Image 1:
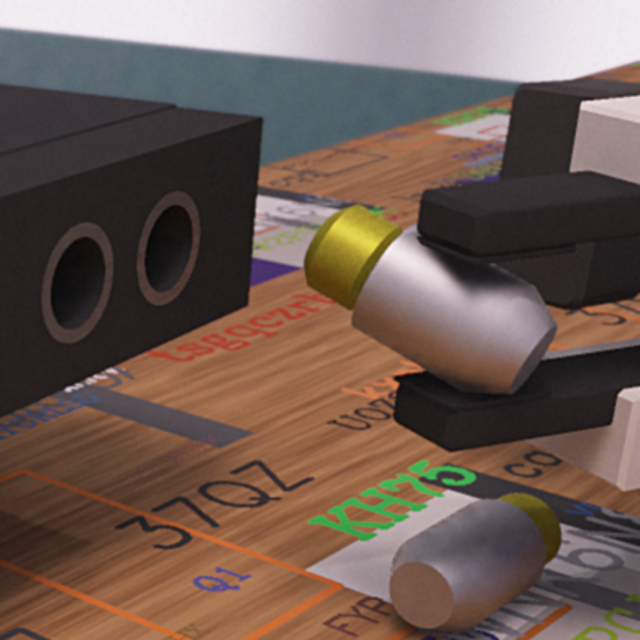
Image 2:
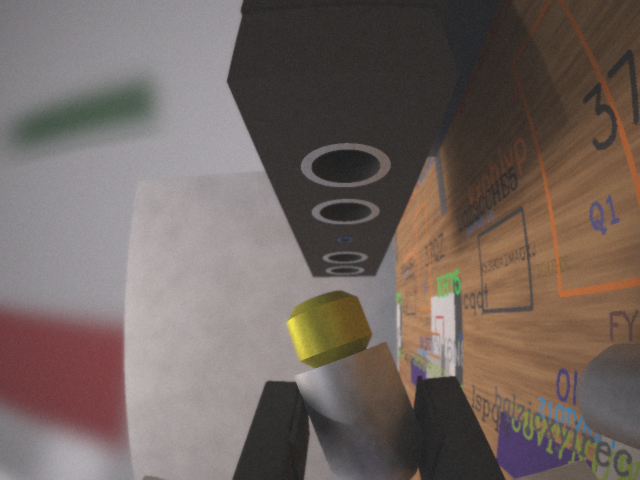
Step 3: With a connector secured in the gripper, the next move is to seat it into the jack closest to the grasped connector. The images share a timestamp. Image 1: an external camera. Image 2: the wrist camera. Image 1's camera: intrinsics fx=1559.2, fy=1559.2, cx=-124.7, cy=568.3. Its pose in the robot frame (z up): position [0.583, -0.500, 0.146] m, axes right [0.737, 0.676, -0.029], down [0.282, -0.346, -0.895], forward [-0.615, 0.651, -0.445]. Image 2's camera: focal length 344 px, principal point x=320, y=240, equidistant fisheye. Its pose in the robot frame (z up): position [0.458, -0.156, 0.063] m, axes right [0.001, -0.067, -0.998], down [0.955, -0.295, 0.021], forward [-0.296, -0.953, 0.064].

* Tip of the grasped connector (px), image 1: x=322, y=240
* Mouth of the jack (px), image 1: x=169, y=248
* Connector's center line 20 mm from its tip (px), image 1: x=415, y=292
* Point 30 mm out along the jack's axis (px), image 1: x=303, y=273
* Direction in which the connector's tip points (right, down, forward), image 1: [-0.72, -0.56, 0.40]
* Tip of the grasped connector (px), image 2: x=318, y=300
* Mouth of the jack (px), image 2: x=345, y=167
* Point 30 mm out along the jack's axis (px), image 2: x=349, y=285
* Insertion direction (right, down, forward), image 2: [0.00, -0.96, 0.30]
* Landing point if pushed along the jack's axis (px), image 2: x=318, y=168
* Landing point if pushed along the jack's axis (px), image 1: x=170, y=214
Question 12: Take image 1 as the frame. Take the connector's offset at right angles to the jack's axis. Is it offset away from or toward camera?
Toward
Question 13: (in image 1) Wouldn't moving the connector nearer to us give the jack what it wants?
No
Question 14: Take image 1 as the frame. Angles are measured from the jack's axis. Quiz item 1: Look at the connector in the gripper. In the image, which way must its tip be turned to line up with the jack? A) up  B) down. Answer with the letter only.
B
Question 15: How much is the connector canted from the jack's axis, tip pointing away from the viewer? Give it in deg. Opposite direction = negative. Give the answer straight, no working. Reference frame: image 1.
-8
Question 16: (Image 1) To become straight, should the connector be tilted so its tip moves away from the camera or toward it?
It should be tilted so its tip moves away from the camera.
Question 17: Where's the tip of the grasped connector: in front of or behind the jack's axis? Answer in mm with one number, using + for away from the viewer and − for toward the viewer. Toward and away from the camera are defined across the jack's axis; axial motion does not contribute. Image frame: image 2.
0.3
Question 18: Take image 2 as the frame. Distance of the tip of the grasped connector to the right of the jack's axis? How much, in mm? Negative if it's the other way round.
-7.0
